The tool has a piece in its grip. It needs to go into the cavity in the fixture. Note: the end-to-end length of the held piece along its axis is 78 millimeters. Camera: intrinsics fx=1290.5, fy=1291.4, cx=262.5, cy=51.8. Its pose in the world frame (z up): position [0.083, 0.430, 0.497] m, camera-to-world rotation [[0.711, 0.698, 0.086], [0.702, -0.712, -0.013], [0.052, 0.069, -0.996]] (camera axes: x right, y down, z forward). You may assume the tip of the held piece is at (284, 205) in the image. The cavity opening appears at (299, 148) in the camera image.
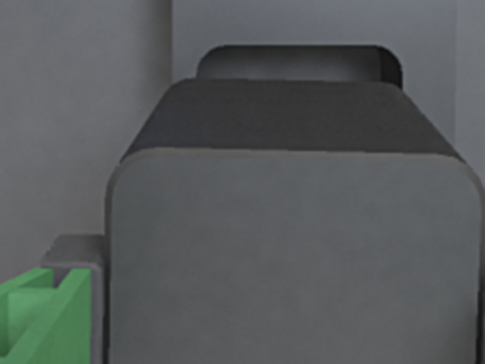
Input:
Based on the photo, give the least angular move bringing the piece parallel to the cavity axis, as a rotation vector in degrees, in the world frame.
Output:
[-3, 1, 0]

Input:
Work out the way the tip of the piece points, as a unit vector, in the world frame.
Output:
[0.03, 0.05, -1.00]

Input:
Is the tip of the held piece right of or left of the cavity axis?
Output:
Left

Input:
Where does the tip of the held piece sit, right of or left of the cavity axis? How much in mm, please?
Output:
Left, 7.6 mm

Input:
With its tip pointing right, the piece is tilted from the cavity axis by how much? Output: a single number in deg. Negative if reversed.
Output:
3.2

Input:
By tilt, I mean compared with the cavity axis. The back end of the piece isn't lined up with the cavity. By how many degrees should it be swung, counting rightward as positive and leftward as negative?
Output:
+3.2°

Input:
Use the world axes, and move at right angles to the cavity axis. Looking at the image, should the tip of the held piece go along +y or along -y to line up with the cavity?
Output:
+y

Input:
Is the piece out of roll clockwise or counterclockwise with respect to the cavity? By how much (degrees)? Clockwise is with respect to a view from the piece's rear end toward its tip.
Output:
Clockwise, 1.2 deg

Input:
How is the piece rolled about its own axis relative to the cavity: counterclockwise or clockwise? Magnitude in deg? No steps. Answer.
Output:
Clockwise, 1.2 deg

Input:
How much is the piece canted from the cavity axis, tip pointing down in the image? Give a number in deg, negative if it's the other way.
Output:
-1.1

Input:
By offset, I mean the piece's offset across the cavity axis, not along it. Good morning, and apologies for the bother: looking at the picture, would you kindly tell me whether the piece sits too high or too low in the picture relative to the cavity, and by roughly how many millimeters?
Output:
Too low, by 1.4 mm

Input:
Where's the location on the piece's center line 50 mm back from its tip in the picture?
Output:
(288, 279)

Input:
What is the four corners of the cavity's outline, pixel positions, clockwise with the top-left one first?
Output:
(195, 44), (403, 44), (401, 249), (196, 251)

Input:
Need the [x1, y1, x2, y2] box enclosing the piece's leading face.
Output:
[160, 81, 410, 327]

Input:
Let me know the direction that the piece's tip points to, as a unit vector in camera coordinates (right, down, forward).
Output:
[0.00, -0.09, 1.00]

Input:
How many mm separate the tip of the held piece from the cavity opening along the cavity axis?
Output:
Unclear from nearly end-on: probably 56 to 87 mm. A side view would settle it.

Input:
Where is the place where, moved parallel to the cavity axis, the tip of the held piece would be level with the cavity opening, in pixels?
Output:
(265, 154)

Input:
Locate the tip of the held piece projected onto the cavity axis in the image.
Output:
(327, 197)

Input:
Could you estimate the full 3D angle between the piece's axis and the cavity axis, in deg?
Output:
3.4 deg
